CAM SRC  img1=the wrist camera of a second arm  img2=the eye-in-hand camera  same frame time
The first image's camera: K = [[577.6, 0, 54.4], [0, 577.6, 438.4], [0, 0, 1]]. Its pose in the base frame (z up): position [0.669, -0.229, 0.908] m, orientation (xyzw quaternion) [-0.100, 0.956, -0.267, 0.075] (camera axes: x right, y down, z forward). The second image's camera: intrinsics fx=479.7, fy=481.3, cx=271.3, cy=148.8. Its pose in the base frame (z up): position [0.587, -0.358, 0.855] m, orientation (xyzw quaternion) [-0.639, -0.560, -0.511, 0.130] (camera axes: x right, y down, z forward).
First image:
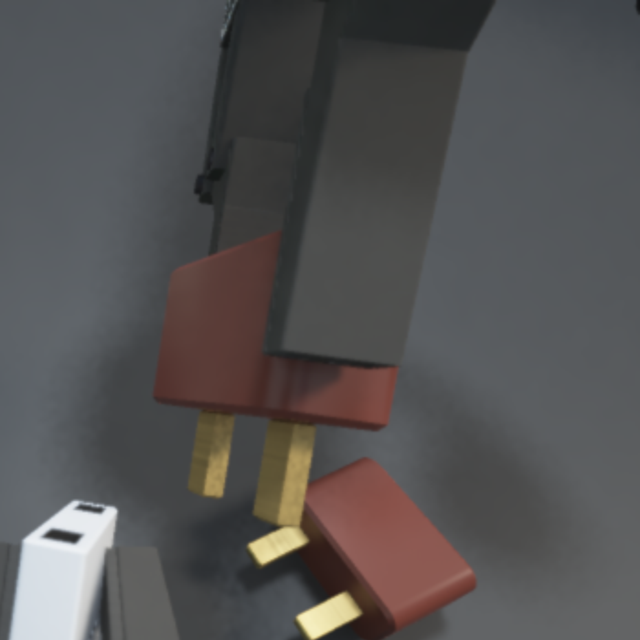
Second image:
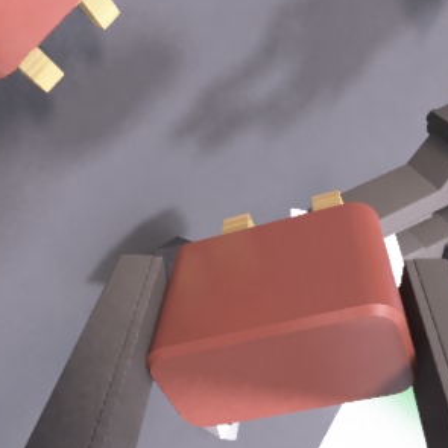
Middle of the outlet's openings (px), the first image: [78, 520]
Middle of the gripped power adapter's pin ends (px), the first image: [235, 507]
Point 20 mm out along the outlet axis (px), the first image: [97, 386]
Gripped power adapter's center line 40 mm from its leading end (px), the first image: [273, 279]
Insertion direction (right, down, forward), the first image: [-0.14, 0.99, 0.07]
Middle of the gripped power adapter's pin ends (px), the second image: [282, 210]
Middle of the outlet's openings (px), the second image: [347, 285]
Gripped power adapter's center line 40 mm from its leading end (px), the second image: [281, 360]
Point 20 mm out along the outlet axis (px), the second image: [357, 350]
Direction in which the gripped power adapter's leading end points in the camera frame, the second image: [0.02, -0.51, 0.86]
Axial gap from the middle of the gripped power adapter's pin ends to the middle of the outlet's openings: 2.8 mm
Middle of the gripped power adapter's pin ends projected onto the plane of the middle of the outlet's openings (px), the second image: [282, 203]
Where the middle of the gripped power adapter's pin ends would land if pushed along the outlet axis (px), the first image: [233, 522]
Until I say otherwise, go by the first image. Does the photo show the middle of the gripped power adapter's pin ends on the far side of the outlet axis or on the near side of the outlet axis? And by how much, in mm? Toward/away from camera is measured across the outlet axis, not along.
Far side, 21.9 mm
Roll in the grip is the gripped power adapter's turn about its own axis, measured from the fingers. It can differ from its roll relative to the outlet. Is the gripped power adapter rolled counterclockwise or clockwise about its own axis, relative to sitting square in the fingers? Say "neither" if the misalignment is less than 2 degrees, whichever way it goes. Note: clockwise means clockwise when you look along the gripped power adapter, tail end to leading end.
Counterclockwise
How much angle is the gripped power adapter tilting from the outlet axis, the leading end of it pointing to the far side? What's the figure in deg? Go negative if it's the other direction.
0
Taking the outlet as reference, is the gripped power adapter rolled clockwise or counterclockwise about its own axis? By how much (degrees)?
Counterclockwise, 28 degrees
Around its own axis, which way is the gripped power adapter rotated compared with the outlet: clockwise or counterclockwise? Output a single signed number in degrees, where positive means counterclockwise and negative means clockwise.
28
